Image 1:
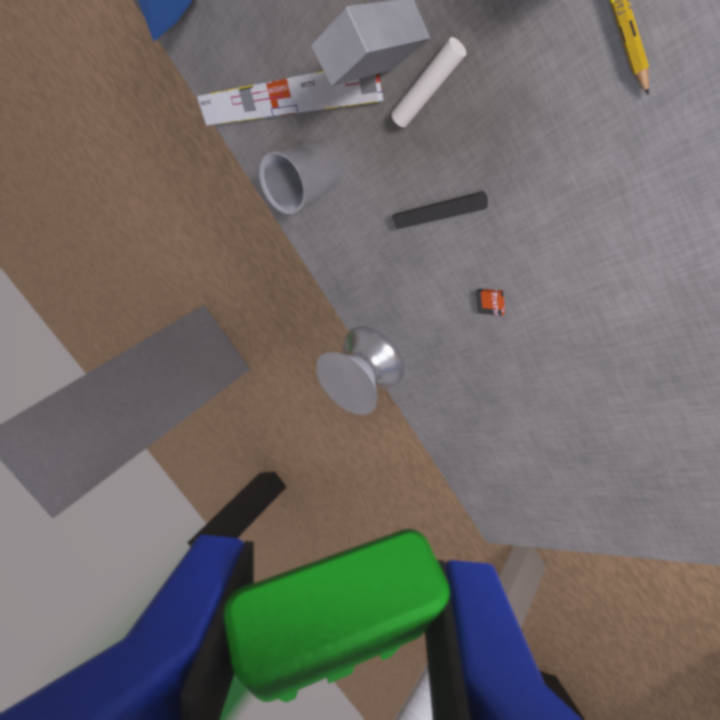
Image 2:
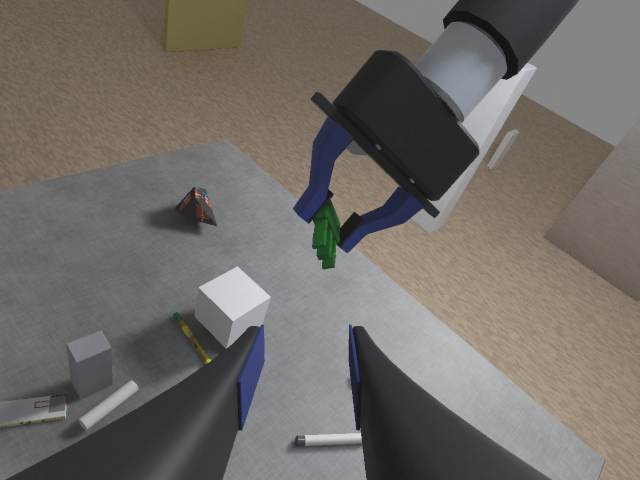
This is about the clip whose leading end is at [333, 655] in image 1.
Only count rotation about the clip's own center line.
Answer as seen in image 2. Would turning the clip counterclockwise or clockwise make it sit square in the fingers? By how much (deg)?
counterclockwise, 25°

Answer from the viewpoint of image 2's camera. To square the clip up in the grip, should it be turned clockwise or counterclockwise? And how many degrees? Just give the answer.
counterclockwise, 25°

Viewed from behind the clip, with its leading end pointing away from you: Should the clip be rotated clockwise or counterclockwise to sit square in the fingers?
clockwise
